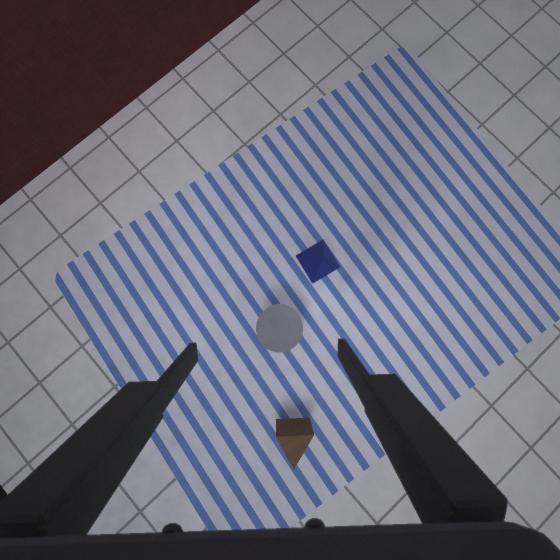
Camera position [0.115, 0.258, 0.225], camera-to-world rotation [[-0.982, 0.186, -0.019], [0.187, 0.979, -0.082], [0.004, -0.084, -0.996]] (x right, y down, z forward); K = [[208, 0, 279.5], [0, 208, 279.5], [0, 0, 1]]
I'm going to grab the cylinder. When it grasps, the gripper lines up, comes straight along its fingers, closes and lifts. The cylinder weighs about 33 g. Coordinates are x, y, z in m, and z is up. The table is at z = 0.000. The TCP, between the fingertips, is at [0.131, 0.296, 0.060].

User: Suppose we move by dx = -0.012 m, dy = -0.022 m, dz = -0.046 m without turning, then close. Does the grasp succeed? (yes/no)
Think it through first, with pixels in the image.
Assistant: Open fingertips: [224, 315] and [331, 312]
Their height above the table: 0.014 m
Way in: clear.
The fingers overlap it by 0.012 m from their tips.
Width at the pads: 0.043 m
Once gripped, the pads press on it about 10° from head-on.
Weight: about 33 g
Center of mass: [279, 326]
The pads can hold that.
Answer: yes

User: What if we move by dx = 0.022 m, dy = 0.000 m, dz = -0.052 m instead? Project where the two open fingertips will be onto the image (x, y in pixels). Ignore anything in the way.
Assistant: [196, 342] and [302, 339]

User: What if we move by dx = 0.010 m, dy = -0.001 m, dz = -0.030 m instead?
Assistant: [199, 343] and [317, 340]

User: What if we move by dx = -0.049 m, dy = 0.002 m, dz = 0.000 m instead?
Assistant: [260, 342] and [399, 338]
